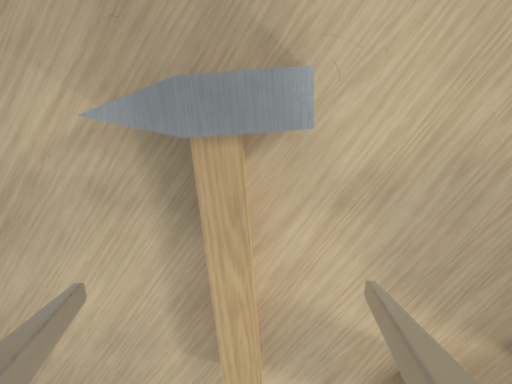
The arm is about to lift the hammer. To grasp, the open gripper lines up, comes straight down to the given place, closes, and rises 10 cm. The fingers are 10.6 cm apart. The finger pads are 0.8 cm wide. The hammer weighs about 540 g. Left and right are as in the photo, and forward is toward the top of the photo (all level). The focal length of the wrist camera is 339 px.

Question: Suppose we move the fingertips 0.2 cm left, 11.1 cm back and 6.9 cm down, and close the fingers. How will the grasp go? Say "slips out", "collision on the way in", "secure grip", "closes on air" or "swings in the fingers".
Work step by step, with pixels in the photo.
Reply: Open fingertips: [156, 364] and [312, 362]
Their height above the table: 0.5 cm
Way in: clear.
The fingers overlap it by 1.5 cm from their tips.
Width at the pads: 2.4 cm
Once gripped, the pads press on it head-on.
Weight: about 540 g
Center of mass: [222, 121], 16.5 cm horizontally from the middle of where it's gripped
That's more twist than the pads can resist.
Answer: swings in the fingers

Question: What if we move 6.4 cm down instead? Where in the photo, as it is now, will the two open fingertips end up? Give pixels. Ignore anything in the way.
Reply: [138, 219] and [328, 218]
